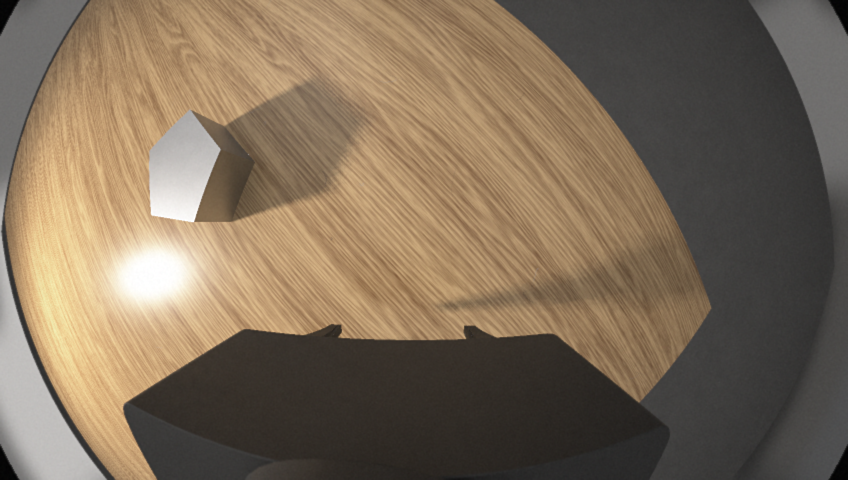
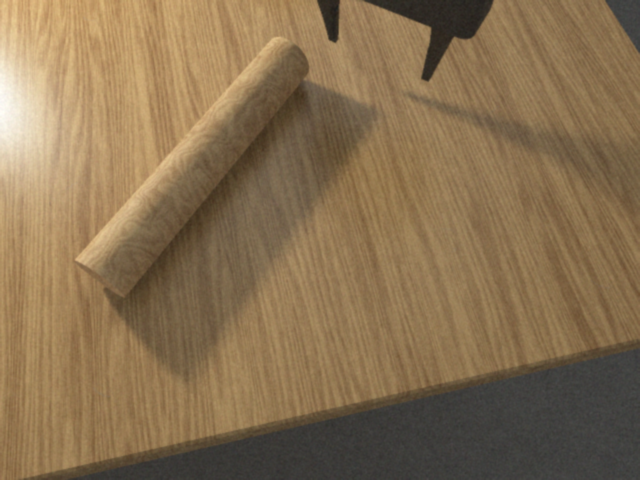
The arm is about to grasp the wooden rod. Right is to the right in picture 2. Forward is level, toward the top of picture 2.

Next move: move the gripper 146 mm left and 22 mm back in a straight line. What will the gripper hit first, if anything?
The wooden rod
